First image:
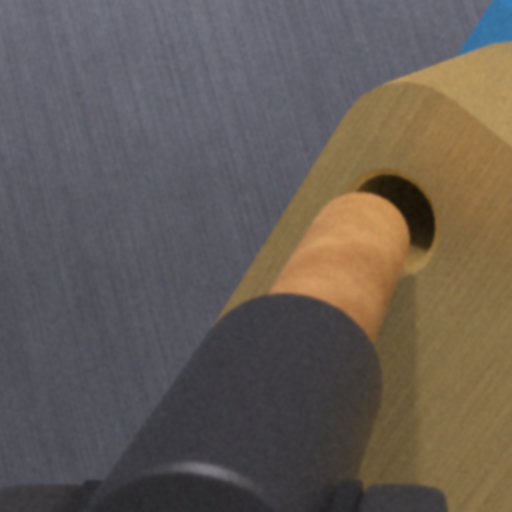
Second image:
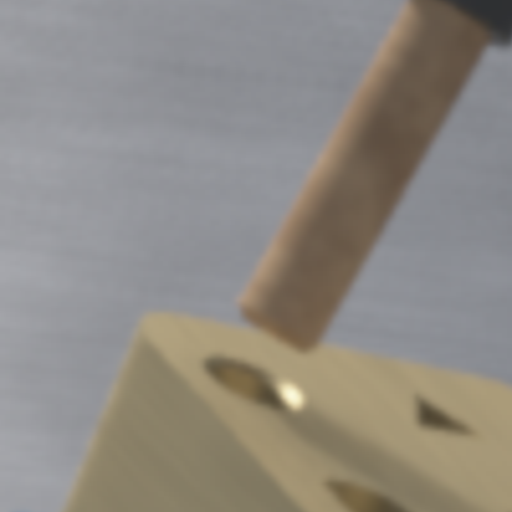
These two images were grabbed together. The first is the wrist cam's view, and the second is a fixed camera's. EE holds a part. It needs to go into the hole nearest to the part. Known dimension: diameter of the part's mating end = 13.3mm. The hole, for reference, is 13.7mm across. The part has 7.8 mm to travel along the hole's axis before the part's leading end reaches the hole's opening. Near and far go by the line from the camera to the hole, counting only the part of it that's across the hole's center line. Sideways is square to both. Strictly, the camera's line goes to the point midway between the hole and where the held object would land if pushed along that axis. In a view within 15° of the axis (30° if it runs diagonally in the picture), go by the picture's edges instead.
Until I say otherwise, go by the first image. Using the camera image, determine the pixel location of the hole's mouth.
[388, 223]

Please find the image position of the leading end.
[361, 237]

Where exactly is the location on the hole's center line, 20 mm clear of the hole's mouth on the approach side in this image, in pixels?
[315, 264]

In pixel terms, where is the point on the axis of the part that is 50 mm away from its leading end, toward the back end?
[292, 375]

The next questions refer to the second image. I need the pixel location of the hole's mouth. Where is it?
[252, 383]

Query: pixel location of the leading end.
[272, 335]

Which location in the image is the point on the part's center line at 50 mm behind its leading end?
[446, 25]

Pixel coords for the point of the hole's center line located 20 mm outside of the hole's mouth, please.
[306, 260]

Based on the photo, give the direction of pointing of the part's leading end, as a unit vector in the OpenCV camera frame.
[-0.50, 0.85, 0.17]

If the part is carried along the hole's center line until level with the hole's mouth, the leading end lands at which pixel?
[251, 382]

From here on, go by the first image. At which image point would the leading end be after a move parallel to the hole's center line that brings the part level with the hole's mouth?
[388, 222]

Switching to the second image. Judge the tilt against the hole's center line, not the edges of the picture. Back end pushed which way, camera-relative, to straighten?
Toward the camera.

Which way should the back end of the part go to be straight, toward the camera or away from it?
Toward the camera, by 19.8°.

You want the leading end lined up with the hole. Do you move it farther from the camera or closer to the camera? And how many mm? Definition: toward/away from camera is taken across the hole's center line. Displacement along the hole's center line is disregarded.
0 mm

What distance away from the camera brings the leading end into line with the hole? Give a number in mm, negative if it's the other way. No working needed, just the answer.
0

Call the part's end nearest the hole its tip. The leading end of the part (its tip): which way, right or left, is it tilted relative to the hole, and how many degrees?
Left, 6.0°

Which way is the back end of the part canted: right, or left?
It's canted right.
